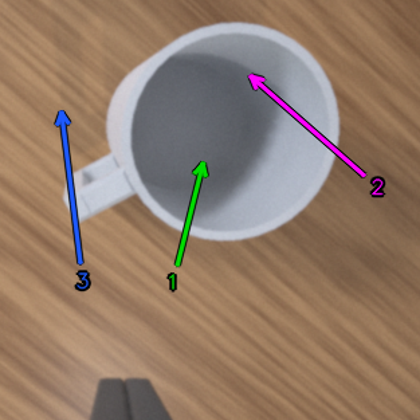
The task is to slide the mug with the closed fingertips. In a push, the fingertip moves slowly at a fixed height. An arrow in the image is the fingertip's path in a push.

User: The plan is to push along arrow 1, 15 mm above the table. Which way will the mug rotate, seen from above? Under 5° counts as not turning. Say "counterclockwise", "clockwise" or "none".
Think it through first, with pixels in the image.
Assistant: The push goes from [177, 264] to [202, 163].
In the image, it goes mostly up.
The center of mass is at [182, 134]. Projected to the push's height, it's at [171, 131].
The push's line passes right of the center of mass.
Pushing up, right of the center of mass, turns it counterclockwise.
Answer: counterclockwise
